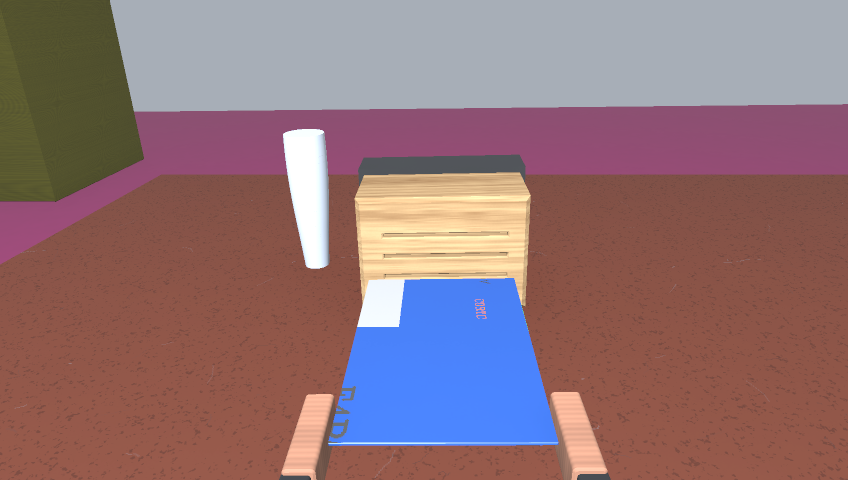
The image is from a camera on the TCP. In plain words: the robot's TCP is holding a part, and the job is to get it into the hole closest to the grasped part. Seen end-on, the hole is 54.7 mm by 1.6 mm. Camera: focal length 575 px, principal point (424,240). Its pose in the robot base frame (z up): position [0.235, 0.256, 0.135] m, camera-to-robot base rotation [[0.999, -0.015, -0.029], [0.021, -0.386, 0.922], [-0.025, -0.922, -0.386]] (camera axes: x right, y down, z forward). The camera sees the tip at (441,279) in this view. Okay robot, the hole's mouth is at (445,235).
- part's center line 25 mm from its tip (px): (441,313)
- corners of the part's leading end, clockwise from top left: (372,279), (510,277), (510,280), (372,281)
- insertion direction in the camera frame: [0.02, -0.39, 0.92]
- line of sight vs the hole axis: 22 degrees
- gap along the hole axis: 40 mm
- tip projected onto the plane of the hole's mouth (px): (440,238)
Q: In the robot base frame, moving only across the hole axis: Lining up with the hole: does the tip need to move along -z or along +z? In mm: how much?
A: 1 mm +z
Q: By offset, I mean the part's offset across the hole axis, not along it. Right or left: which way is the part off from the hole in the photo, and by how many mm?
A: Left, 2 mm
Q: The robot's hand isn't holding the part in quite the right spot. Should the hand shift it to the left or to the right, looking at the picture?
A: It should shift it to the right.
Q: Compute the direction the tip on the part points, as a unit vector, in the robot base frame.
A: [0.00, 1.00, 0.00]
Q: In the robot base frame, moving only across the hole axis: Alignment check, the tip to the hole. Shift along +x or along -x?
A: +x
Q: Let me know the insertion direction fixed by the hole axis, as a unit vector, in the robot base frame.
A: [0.00, 1.00, 0.00]
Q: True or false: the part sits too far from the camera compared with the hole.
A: True
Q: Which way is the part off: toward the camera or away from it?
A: Away from the camera, 1 mm.
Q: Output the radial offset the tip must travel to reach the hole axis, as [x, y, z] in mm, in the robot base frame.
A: [2.0, 0.0, 1.4]
